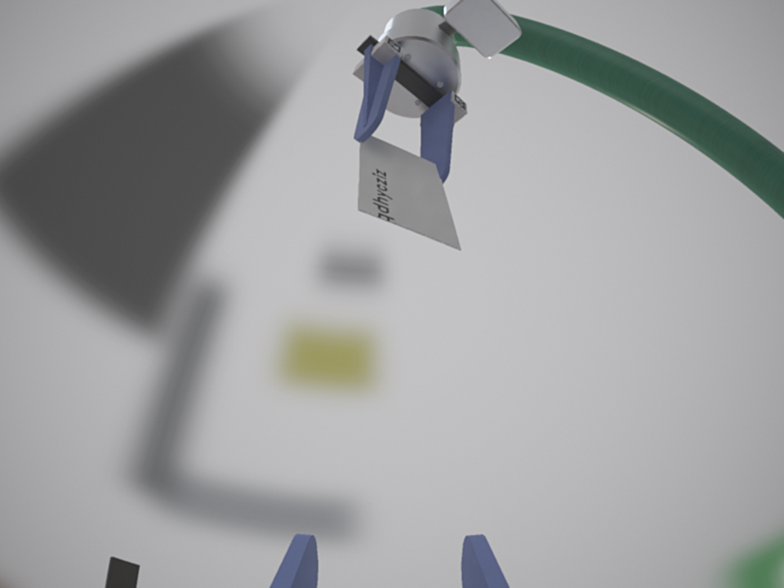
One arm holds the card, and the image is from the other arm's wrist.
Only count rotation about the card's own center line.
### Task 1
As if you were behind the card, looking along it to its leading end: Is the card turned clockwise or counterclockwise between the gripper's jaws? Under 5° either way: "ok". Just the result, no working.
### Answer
clockwise
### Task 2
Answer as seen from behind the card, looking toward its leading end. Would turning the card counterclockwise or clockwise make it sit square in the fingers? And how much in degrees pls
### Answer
counterclockwise, 14°
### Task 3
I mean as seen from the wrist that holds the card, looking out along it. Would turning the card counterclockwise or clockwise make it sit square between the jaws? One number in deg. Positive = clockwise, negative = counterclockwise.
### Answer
-14
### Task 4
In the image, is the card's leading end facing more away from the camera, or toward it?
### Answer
toward
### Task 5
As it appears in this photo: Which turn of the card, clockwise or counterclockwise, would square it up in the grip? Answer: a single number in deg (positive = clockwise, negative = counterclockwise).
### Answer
+14
